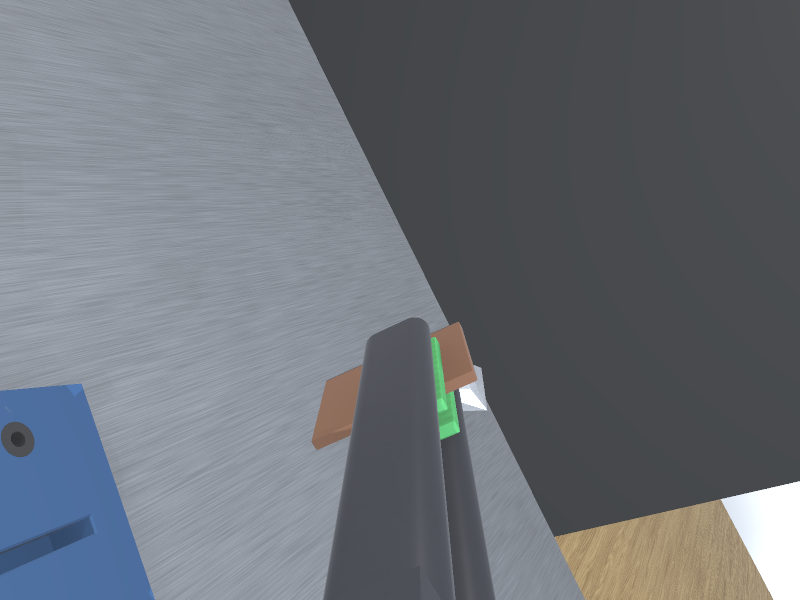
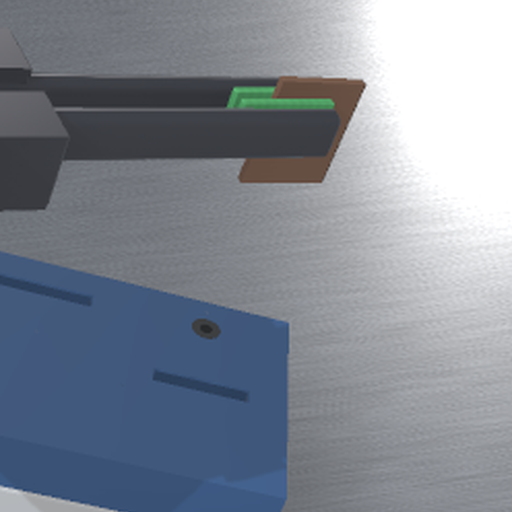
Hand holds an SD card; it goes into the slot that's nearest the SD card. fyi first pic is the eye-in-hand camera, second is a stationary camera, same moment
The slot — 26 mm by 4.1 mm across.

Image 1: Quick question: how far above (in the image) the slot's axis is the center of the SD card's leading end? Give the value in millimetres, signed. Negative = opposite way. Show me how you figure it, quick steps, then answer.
Leading end at (321, 412), slot at (50, 542)
Gap along the axis ≈ 69.1 mm
Pushed straight in, it lands at (47, 535)
Its miss has a component of 7.9 px toward the top of the picture
Scale that way ≈ 4.61 px/mm
Offset = 7.9 / 4.61 = 1.7 mm
Final answer: 1.7

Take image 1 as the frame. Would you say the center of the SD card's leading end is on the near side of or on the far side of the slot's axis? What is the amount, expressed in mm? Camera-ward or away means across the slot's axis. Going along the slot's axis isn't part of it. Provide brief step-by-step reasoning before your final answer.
Image 1: leading end at (321, 412), slot at (50, 542)
Image 2: leading end at (280, 181), slot at (201, 385)
Let g be the gap along the axis, d the offset away from image 1's camera, and s the offset downward in image 1
s ≈ -1.7 mm
In image 1 it looks 48.9 mm out along the axis: 0.71 g + 0.7 d + 0.01 s = 48.9
In image 2 it looks -0.7 mm across the axis (right is positive): 0.97 d + 0.22 s = -0.7
Solving: g = 69.2 mm, d = -0.3 mm
Final answer: Near side, 0.3 mm

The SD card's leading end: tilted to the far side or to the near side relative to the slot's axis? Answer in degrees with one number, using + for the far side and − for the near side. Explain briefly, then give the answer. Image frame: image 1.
Leading end at (321, 412)
30 mm back along its center line: (457, 351)
If it were straight, that would be at (457, 351)
The difference has a component of 0.5 px to the far side
At about 0.56 px/mm, that's 0.5 / 0.56 = 0.9 mm
Its tail end leans asin(0.9 / 30) = 2° that way, so its leading end points to the near side
Final answer: -2

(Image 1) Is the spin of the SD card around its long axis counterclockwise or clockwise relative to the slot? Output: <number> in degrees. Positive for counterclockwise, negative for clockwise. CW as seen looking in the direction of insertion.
26
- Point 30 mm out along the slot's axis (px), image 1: (163, 492)
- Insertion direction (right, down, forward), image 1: [-0.89, 0.42, 0.16]
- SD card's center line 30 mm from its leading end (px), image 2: (321, 86)
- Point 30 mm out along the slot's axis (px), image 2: (235, 301)
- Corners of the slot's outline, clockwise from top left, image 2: (155, 369), (248, 391), (247, 401), (154, 379)
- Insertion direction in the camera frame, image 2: [-0.36, 0.81, 0.47]
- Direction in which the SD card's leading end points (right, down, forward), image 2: [-0.38, 0.80, 0.46]
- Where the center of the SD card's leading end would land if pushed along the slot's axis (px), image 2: (201, 380)

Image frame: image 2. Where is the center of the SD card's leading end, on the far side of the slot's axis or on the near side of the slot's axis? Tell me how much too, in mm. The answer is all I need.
Far side, 1.6 mm

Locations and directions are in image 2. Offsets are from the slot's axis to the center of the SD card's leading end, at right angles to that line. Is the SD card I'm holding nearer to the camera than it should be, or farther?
It's farther than it should be.
